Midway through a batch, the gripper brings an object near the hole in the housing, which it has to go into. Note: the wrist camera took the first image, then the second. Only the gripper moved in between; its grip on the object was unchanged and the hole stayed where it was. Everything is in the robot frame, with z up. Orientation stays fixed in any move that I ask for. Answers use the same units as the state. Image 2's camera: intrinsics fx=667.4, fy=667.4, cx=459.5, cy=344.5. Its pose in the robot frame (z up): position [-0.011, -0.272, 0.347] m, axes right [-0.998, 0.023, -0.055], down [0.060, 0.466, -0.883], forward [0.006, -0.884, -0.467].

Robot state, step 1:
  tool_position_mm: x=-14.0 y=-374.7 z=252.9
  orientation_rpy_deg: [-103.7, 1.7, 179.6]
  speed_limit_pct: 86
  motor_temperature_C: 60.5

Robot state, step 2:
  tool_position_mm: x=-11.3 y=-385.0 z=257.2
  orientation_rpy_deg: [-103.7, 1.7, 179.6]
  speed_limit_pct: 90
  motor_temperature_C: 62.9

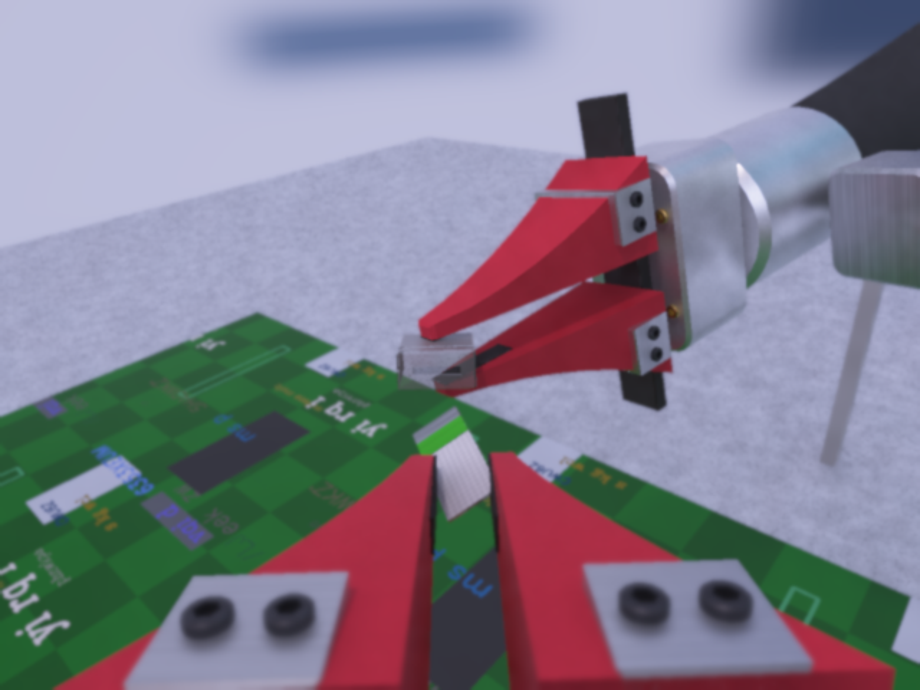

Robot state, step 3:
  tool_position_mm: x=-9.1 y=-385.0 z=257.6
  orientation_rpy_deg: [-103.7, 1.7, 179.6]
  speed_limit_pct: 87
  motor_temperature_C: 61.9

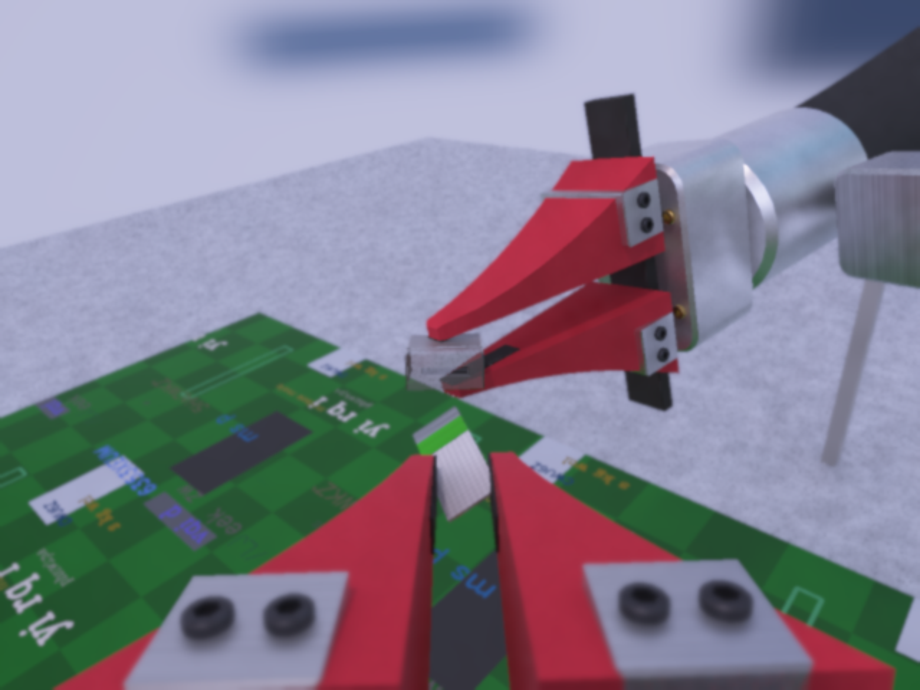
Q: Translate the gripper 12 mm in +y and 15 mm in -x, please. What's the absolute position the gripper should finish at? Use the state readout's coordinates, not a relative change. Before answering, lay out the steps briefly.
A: Now at x=-9.1 y=-385.0 z=257.6
Move by x=-15.0 y=12.0 z=0.0
x: -9.1 - 15.0 = -24.1
y: -385.0 + 12.0 = -373.0
z: 257.6 + 0.0 = 257.6
Answer: x=-24.1 y=-373.0 z=257.6
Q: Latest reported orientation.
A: [-103.7, 1.7, 179.6]
